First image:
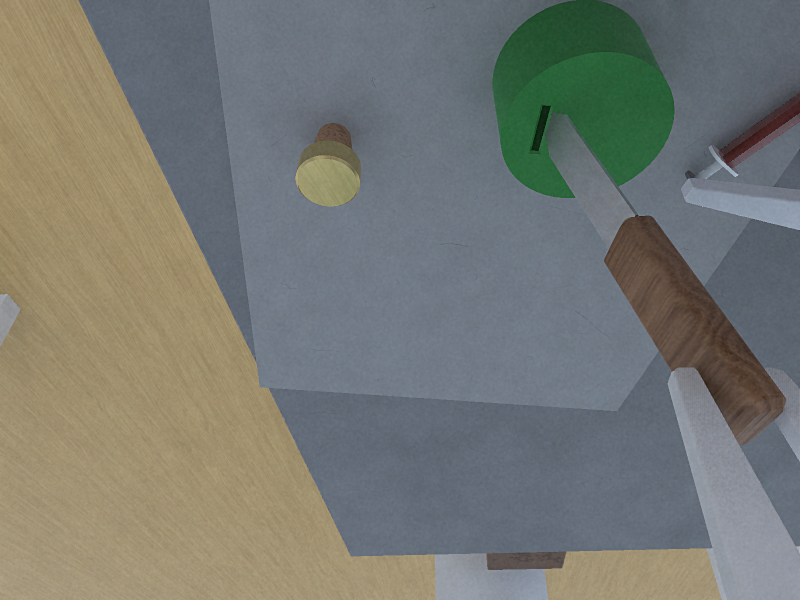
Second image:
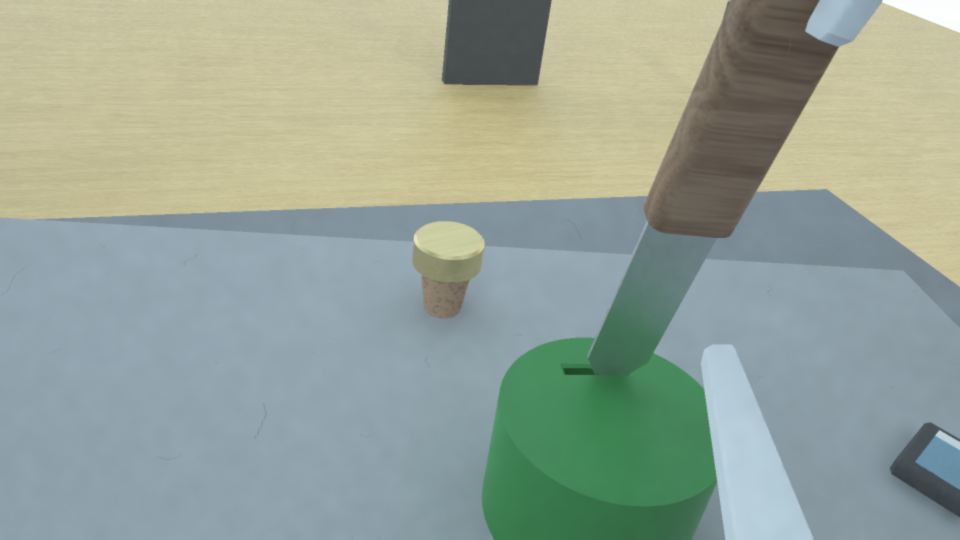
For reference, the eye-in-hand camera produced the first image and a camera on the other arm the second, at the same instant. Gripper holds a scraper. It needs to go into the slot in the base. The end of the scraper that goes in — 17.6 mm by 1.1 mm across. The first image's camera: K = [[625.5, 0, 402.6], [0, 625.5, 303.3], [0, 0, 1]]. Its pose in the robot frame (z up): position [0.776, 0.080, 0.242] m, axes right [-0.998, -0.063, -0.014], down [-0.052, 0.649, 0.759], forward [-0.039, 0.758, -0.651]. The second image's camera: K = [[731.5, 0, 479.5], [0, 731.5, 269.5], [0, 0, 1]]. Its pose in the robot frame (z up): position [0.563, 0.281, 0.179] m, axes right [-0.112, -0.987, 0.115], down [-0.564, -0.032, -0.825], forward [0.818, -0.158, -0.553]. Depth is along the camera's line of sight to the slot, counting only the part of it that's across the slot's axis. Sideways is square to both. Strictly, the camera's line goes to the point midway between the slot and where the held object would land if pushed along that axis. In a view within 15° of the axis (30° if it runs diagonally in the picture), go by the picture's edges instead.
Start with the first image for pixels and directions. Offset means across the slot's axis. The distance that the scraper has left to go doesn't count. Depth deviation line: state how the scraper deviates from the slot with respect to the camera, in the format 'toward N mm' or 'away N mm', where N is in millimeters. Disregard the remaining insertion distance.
toward 2.0 mm
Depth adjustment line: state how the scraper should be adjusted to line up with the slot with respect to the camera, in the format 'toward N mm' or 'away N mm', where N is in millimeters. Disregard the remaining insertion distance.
away 2.0 mm
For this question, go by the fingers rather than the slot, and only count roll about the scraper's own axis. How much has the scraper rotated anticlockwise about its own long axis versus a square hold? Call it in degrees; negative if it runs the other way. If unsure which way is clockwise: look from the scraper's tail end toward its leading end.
-7
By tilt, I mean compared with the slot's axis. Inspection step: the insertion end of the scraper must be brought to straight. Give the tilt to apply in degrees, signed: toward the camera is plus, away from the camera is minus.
-6°
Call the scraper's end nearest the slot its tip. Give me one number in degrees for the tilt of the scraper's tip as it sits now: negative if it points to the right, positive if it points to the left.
+13°
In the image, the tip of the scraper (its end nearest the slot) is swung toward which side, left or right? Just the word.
left
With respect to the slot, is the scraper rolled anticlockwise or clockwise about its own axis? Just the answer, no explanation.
Clockwise
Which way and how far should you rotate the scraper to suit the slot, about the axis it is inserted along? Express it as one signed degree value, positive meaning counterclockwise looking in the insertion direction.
+3°
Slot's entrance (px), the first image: x=540, y=130
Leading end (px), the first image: x=549, y=123
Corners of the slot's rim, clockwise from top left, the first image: x=542, y=106, x=551, y=107, x=538, y=152, x=531, y=151
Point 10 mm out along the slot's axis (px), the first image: x=544, y=146
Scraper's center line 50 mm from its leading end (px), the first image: x=608, y=211
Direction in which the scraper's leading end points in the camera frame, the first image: [-0.23, -0.74, 0.63]
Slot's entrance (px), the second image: x=597, y=369
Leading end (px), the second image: x=610, y=374
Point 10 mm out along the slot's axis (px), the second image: x=604, y=343
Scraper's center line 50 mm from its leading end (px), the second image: x=667, y=259
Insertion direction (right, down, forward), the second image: [-0.12, 0.82, 0.55]
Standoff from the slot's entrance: 0.3 mm
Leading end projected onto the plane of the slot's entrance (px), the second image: x=609, y=375
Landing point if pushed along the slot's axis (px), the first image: x=549, y=123
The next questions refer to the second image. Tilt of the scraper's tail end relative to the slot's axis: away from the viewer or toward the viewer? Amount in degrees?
Toward, 13 degrees
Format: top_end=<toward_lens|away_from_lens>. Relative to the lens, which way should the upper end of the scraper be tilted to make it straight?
top_end=away_from_lens
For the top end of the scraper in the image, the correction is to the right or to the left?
left
